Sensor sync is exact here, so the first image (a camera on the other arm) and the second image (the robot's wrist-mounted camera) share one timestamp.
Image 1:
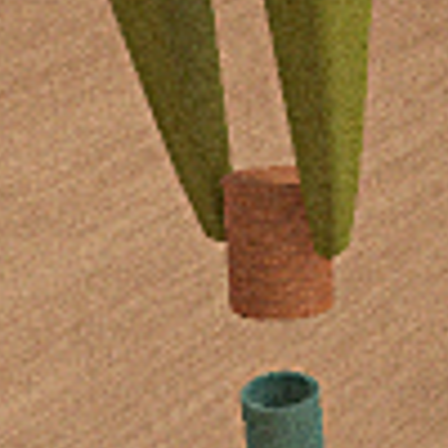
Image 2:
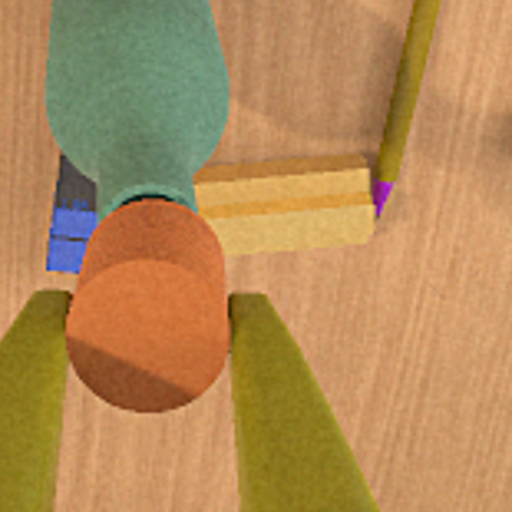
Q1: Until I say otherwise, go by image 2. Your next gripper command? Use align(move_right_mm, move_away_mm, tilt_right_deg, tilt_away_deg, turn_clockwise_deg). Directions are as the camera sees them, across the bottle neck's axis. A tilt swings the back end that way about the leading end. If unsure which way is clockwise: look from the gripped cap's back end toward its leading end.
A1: align(-0.2, 3.7, 4, 12, 0)

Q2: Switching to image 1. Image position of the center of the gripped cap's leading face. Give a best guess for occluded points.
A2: [281, 306]

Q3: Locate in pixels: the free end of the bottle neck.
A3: [279, 390]

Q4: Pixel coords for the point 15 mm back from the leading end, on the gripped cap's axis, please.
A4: [278, 230]

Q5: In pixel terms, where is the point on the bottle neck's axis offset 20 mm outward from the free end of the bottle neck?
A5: [269, 301]

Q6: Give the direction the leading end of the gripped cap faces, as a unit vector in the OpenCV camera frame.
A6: [0.04, 0.91, 0.41]

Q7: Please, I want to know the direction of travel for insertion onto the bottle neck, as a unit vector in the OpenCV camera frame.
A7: [0.10, 0.80, 0.60]

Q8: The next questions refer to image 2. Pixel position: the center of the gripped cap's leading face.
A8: [154, 266]

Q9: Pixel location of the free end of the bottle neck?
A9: [149, 229]

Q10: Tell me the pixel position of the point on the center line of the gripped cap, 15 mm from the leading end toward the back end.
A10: [150, 305]

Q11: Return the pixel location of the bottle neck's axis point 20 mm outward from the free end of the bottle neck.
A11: [155, 300]

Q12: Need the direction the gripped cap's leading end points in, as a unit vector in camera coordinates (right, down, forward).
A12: [0.04, -0.23, 0.97]

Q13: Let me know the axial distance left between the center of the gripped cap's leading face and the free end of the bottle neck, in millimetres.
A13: 17.0

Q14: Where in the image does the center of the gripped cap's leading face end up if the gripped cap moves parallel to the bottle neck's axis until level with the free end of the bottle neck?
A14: [149, 209]

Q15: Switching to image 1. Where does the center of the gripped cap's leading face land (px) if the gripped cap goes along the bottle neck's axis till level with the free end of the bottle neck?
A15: [289, 381]
